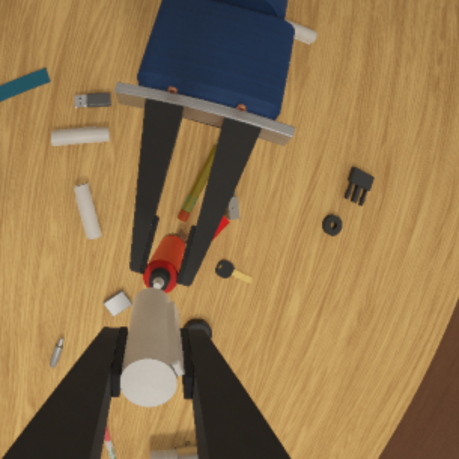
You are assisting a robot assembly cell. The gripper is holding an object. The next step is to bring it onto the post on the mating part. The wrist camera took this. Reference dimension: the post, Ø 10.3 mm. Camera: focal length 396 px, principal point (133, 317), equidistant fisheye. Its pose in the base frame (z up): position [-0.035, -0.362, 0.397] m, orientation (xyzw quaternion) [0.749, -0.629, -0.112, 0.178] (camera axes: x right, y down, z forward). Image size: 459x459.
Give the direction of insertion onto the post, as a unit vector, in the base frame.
[-0.03, -0.22, -0.98]
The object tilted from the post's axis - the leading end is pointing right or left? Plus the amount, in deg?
left, 6.4°
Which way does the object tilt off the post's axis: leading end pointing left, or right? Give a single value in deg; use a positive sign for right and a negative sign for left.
-6.4
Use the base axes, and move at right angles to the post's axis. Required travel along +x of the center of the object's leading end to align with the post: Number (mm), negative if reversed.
-1.4
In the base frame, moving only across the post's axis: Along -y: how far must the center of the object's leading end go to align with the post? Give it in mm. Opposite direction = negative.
-0.9
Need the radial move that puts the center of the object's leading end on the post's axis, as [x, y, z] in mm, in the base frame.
[-1.4, 0.9, -0.2]
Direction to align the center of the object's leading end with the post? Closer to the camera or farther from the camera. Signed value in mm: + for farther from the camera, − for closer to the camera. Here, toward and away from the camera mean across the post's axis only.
1.5
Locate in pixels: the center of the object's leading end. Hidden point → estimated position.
(151, 305)
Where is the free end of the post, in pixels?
(157, 286)
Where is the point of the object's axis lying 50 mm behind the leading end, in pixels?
(148, 374)
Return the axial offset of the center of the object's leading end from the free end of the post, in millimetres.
30.4 mm
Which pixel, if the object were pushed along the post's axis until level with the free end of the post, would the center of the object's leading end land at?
(159, 284)
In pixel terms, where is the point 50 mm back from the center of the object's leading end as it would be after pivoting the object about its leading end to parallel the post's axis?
(129, 365)
